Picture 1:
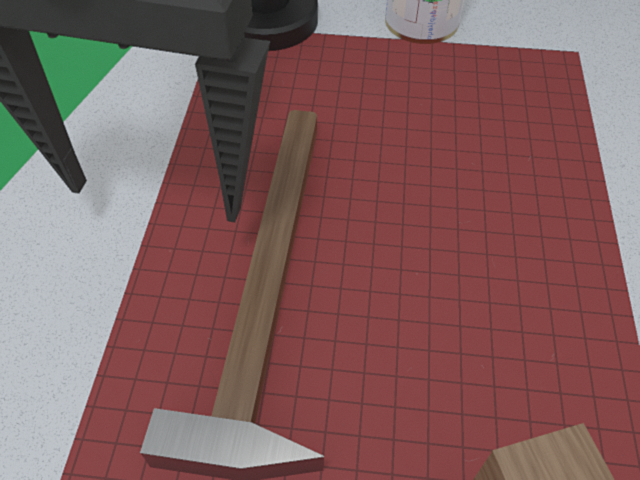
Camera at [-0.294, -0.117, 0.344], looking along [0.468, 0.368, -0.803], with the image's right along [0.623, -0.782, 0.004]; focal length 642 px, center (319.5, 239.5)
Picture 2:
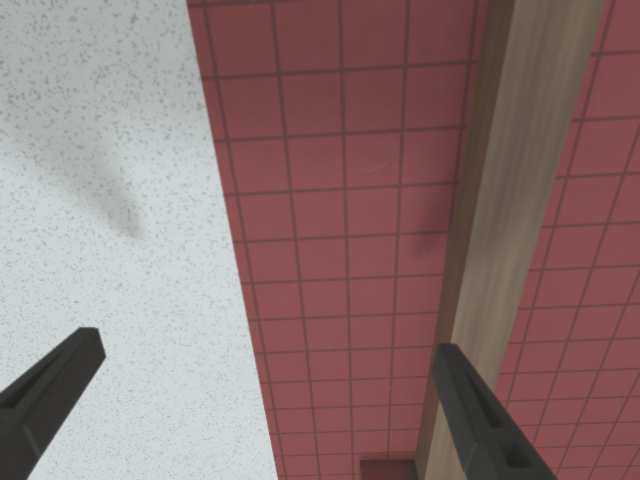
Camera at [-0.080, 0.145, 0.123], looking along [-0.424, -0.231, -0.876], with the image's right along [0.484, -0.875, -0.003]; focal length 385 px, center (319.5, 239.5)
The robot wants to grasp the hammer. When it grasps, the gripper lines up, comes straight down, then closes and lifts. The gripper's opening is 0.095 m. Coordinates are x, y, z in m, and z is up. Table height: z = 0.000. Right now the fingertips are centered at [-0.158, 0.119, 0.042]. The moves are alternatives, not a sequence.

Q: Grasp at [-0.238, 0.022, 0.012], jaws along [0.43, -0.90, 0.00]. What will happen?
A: A finger hits the hammer on the way in.

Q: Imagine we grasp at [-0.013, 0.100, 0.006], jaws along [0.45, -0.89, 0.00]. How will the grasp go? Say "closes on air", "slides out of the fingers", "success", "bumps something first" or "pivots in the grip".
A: pivots in the grip

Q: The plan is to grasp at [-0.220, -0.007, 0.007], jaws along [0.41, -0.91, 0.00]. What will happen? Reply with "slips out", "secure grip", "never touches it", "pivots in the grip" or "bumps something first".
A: secure grip

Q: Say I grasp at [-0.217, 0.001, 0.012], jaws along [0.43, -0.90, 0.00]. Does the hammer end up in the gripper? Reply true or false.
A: true

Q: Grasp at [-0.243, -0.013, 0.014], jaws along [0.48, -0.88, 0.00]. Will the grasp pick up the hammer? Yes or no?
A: No
